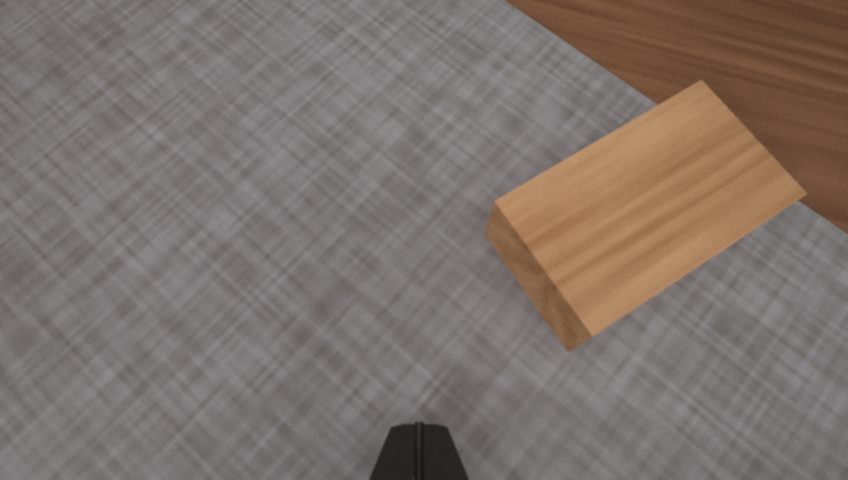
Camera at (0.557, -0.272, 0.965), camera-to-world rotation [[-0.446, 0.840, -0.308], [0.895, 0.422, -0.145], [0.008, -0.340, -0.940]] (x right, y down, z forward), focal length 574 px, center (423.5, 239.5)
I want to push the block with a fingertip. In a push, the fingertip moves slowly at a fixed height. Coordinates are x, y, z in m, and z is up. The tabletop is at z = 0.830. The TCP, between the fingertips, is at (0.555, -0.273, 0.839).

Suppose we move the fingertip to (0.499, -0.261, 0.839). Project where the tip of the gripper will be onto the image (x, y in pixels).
(572, 236)

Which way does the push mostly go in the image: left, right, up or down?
up

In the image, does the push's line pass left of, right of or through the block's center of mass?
Left of it

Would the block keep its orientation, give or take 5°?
No.

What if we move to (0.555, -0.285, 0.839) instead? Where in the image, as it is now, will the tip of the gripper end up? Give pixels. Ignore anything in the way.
(369, 408)

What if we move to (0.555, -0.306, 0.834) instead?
(287, 365)
